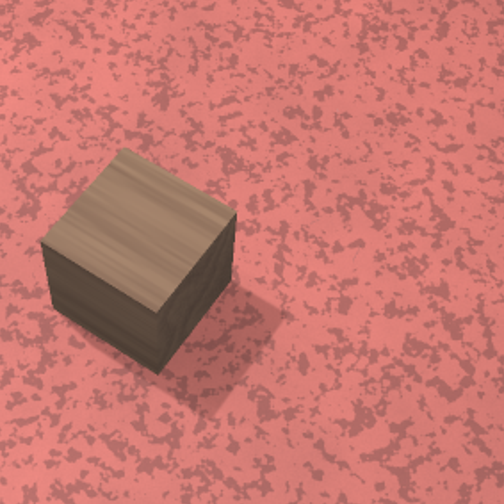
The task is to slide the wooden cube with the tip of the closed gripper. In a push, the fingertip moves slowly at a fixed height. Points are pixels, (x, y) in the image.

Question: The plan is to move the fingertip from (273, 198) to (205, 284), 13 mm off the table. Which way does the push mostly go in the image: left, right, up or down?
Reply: down

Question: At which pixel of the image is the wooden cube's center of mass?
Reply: (141, 261)

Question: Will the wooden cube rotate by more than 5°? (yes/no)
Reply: yes
